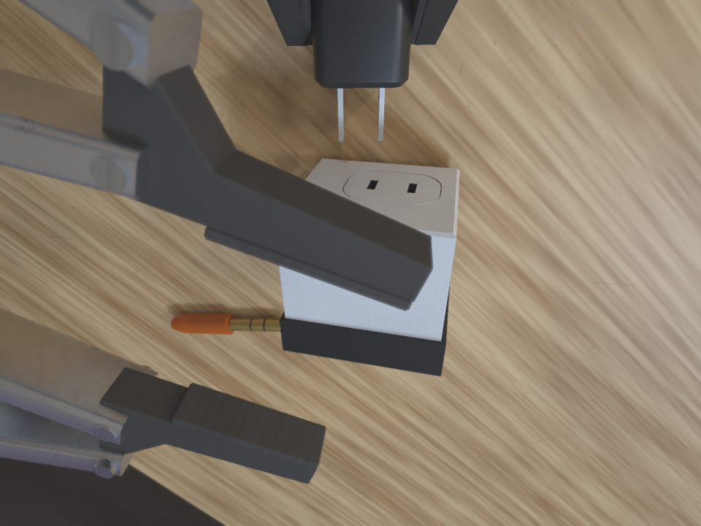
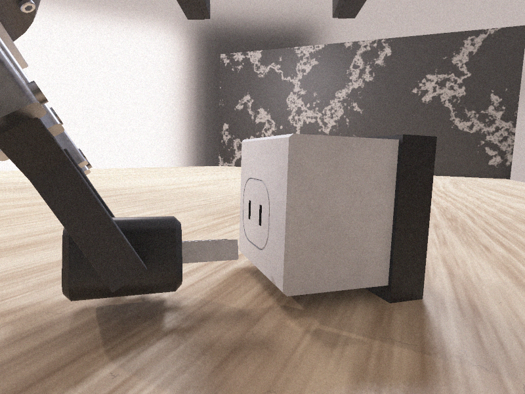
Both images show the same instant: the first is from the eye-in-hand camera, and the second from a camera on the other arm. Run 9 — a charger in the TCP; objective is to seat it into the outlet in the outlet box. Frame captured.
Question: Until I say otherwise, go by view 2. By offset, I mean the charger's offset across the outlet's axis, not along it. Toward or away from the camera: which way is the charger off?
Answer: Toward the camera
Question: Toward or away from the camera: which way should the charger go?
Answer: Away from the camera
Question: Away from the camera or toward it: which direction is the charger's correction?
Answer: Away from the camera.
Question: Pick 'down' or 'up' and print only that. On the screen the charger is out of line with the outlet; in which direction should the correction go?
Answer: up
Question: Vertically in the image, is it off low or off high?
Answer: Low
